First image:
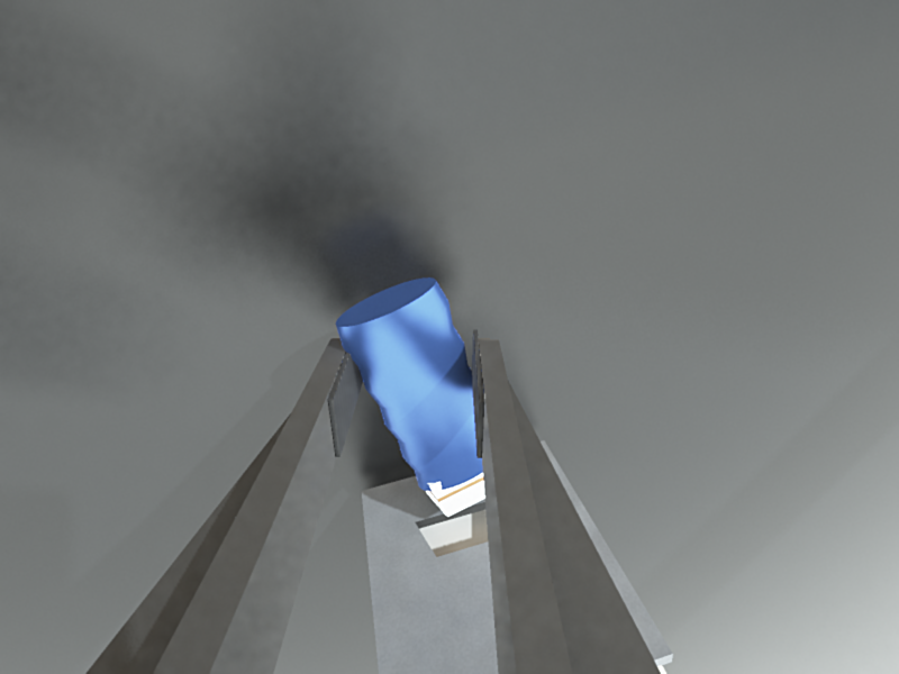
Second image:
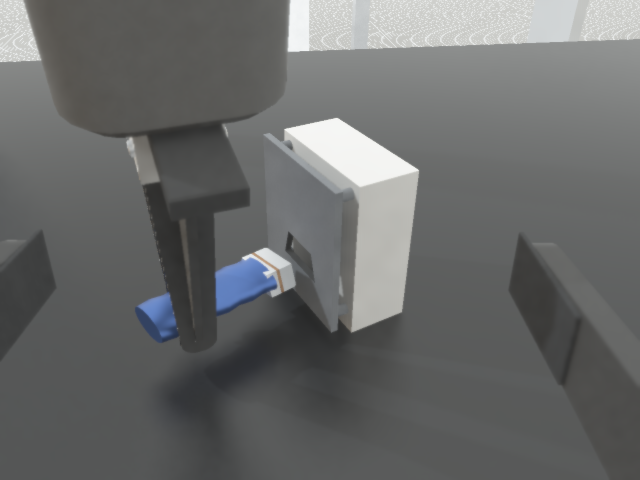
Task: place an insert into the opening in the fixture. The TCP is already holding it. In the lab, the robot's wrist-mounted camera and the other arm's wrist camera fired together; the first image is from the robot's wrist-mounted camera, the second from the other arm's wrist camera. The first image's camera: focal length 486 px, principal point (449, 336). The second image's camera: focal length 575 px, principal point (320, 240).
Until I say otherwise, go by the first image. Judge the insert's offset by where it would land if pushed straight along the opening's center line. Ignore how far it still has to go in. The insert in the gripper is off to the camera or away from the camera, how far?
Away from the camera, 5.6 mm.
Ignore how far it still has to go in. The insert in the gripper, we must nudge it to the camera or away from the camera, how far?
To the camera, 5.6 mm.
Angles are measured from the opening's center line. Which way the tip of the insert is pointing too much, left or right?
It points too much to the right.
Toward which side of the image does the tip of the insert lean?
Right
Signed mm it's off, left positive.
-3.0 mm
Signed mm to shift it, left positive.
3.0 mm
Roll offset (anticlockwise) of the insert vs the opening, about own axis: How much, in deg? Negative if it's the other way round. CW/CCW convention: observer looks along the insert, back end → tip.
+4
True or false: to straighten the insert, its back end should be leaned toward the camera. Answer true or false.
false
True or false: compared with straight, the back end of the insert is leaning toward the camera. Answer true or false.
true
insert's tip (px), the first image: (471, 489)
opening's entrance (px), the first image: (467, 526)
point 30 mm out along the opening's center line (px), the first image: (453, 449)
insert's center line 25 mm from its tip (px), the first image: (444, 429)
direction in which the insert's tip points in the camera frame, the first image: [0.31, 0.79, 0.53]
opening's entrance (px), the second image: (299, 254)
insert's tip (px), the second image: (279, 264)
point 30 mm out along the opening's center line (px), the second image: (238, 274)
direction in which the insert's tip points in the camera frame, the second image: [0.76, -0.34, 0.56]
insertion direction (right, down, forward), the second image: [0.86, -0.27, 0.42]
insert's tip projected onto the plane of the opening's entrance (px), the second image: (295, 259)
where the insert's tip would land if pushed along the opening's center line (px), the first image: (475, 509)
